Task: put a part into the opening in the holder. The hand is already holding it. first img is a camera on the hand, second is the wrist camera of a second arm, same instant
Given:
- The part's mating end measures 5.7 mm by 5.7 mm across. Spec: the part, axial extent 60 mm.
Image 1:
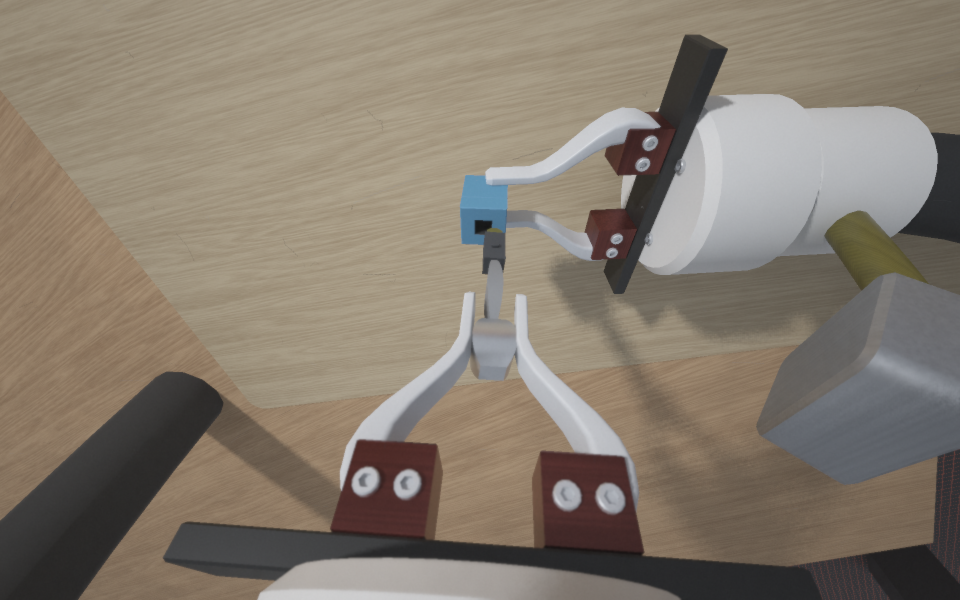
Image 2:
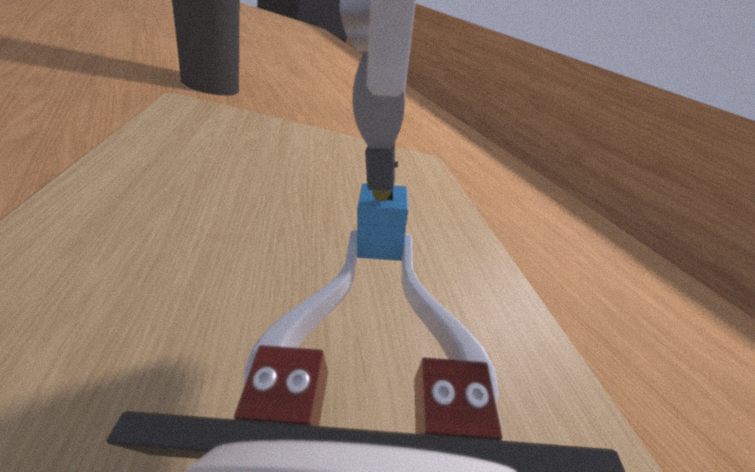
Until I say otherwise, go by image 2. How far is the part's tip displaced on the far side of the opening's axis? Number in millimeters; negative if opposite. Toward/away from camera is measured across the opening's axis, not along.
-4.2

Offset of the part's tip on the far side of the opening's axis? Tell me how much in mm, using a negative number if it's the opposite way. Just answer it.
-4.2

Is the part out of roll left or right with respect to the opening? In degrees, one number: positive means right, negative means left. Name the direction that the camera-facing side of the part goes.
-4

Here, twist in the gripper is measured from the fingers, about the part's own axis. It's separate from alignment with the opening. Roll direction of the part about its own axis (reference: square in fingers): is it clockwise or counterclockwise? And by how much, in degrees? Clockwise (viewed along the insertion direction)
clockwise, 4°

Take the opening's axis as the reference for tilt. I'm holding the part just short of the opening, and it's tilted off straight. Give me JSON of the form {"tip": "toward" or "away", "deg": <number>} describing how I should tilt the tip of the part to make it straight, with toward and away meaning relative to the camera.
{"tip": "toward", "deg": 2}

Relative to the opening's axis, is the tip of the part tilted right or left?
right

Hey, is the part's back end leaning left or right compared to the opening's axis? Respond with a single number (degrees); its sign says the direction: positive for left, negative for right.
5

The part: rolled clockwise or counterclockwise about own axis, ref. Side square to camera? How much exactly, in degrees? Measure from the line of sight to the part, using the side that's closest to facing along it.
Can't tell exactly from this view: probably between 19° clockwise and 10° counterclockwise. A closer look or another angle would help.

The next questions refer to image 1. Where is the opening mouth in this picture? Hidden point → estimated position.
(483, 227)

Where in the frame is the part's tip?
(494, 230)

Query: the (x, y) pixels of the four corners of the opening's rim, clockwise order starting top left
(474, 220), (491, 220), (491, 234), (474, 234)

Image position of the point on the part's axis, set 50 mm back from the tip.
(492, 343)

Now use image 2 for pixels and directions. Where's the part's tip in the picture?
(381, 199)

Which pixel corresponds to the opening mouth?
(383, 195)

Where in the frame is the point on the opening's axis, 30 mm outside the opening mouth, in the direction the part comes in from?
(390, 106)

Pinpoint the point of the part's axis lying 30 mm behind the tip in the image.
(379, 108)

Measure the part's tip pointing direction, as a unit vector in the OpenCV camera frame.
[0.03, 0.77, 0.63]

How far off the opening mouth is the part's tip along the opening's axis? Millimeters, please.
0.6 mm

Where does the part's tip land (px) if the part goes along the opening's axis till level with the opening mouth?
(381, 201)

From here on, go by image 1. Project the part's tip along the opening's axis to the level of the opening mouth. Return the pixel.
(494, 229)
